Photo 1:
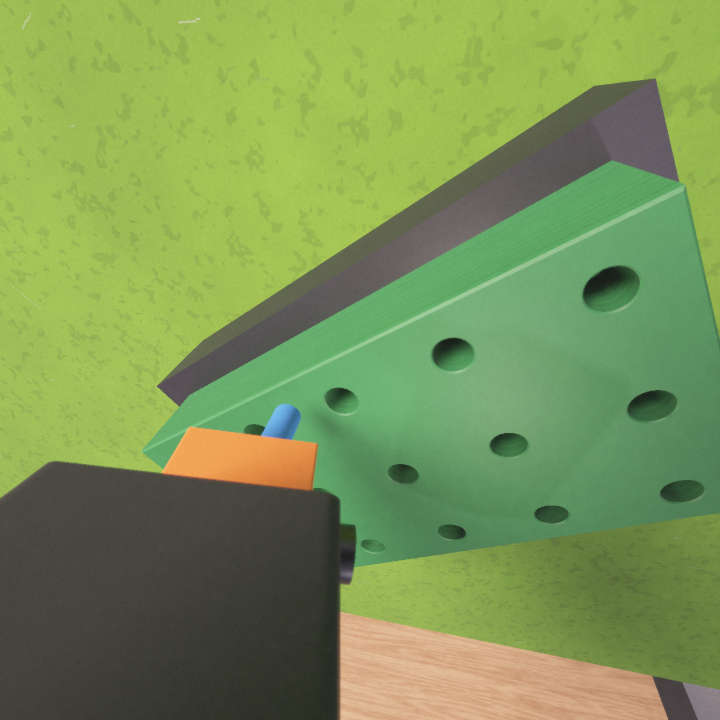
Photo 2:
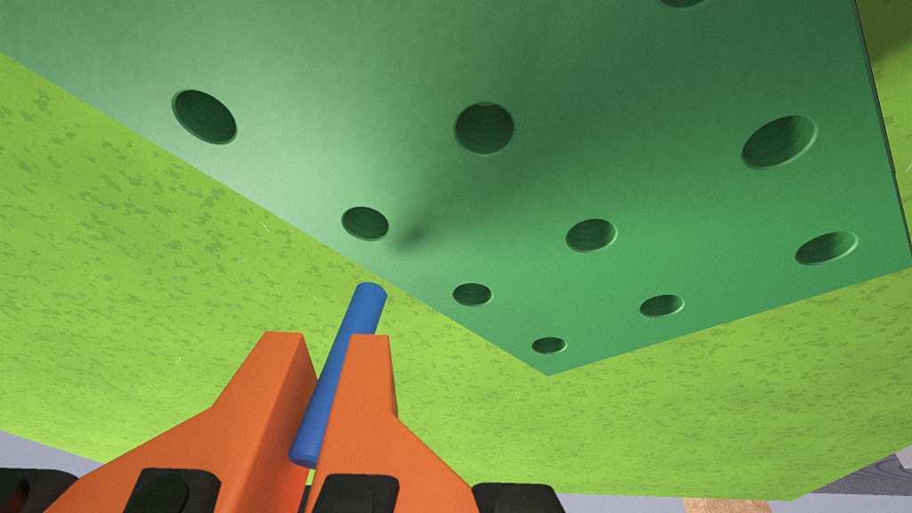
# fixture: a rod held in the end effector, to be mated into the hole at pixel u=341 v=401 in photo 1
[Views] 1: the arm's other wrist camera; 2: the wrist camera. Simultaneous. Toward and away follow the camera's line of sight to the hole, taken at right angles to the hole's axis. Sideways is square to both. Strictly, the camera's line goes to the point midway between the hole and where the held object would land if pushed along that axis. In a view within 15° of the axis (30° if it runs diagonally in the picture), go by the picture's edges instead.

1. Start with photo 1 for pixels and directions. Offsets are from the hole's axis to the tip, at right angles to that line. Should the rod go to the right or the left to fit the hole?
It should go to the right.

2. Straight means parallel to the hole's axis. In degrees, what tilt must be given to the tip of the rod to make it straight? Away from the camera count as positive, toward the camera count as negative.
-5.5°

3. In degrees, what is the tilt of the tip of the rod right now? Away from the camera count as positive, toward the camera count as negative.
+5.5°

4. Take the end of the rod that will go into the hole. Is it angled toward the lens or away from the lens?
Away from the lens
